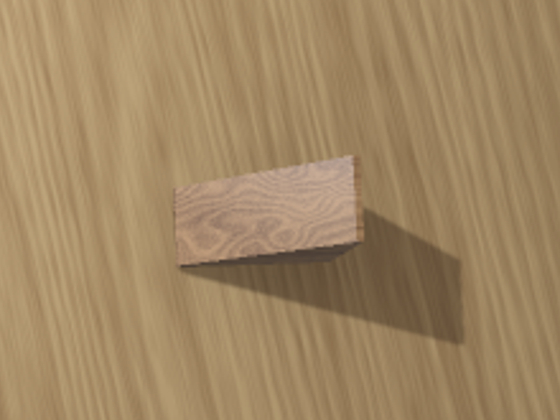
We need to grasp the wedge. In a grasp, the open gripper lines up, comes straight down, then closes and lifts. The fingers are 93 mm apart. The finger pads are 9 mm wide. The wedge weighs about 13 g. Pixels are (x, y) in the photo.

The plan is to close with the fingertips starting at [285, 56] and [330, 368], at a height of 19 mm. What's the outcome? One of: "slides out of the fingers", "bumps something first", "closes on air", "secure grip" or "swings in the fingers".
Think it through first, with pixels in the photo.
Way in: clear.
The fingers overlap it by 12 mm from their tips.
Width at the pads: 24 mm
Once gripped, the pads press on it about 5° from head-on.
Weight: about 13 g
Center of mass: [281, 217], 6 mm horizontally from the middle of where it's gripped
The pads can hold that.
Answer: secure grip
